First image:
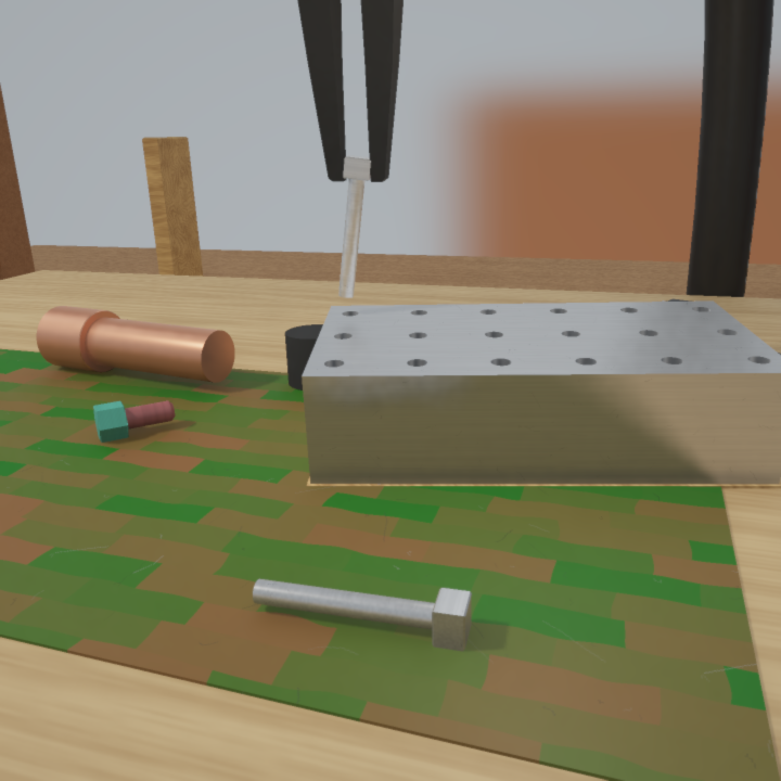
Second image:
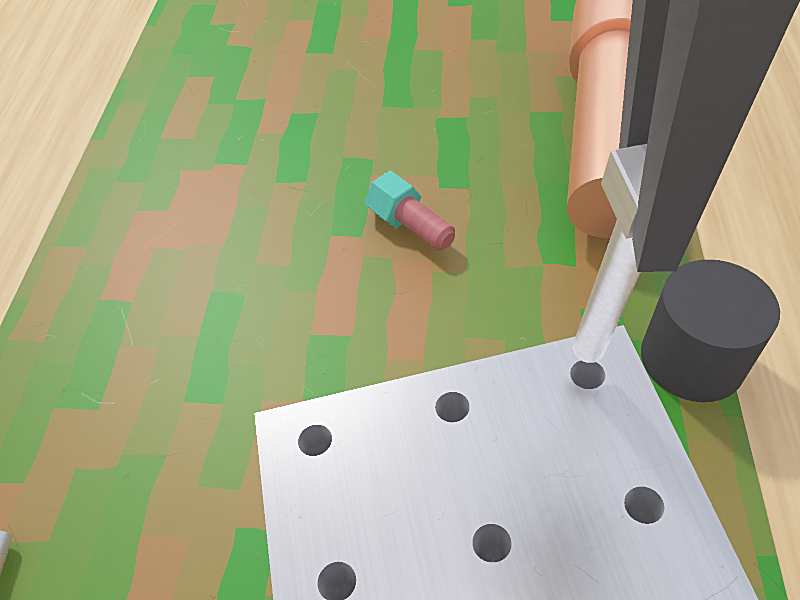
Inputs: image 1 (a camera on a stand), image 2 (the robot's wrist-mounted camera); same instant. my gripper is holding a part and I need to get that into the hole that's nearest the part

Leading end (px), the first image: (346, 295)
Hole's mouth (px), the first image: (350, 313)
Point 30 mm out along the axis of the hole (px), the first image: (347, 254)
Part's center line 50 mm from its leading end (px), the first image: (355, 194)
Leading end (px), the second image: (588, 348)
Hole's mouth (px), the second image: (587, 374)
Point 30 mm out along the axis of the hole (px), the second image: (600, 302)
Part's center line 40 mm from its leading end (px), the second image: (624, 258)
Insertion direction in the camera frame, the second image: [0.11, 0.60, 0.80]
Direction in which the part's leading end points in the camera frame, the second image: [0.05, 0.49, 0.87]
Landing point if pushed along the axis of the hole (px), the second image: (585, 368)
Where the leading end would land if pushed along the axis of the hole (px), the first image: (346, 313)

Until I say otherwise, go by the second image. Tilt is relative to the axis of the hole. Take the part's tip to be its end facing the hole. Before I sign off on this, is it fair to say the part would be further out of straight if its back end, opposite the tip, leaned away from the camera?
No

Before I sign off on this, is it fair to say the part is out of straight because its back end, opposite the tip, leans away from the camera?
No

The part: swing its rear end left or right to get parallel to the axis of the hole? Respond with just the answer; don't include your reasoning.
Left

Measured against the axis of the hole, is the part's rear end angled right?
Yes

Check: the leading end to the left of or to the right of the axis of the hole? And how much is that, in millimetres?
Left, 0.9 mm

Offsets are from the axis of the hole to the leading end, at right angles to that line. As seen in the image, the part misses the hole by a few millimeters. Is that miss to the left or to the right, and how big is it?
To the left, 0.9 mm

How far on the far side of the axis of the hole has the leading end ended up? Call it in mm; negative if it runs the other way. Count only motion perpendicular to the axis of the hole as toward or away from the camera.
1.5
